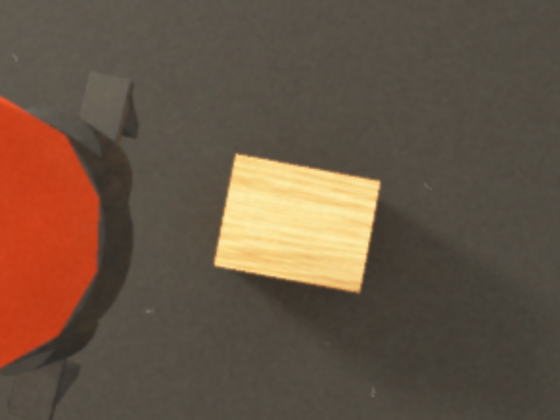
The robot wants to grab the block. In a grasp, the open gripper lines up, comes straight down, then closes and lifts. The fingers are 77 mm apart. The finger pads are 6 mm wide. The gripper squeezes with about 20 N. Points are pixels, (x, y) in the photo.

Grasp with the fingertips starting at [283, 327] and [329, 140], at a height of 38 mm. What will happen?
It's held firmly, and lifts cleanly.
